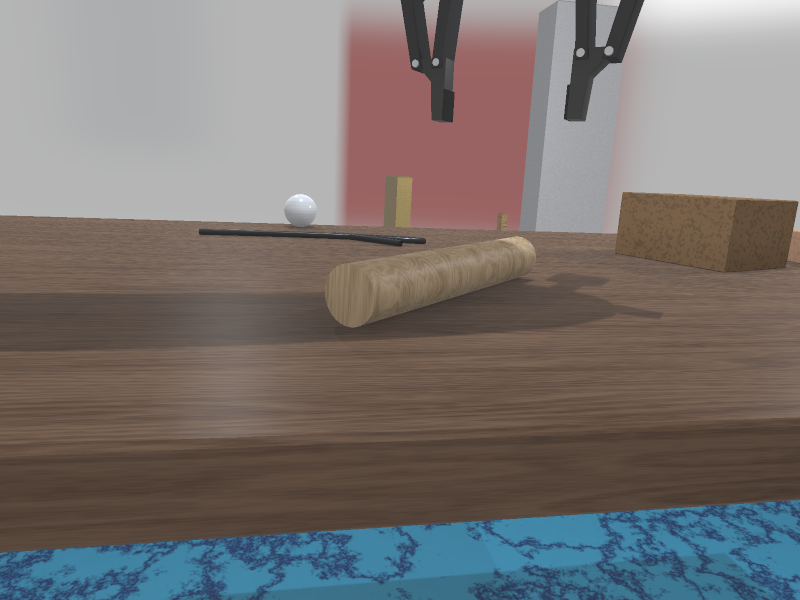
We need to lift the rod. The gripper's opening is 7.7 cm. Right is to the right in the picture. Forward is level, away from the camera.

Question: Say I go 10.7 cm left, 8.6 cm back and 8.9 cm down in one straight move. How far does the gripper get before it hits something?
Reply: About 14.6 cm
